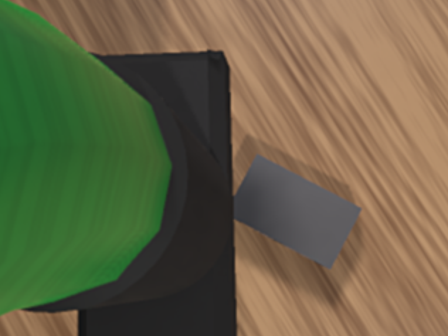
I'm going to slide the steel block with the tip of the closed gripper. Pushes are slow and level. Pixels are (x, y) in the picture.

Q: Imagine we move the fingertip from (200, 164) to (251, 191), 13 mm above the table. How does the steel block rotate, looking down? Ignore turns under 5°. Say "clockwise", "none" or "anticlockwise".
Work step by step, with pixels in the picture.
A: In the picture, it goes mostly right.
The center of mass is at (294, 213).
The push's line passes through the center of mass.
Pushing right, through the center of mass, slides it with almost no turn.
Answer: none
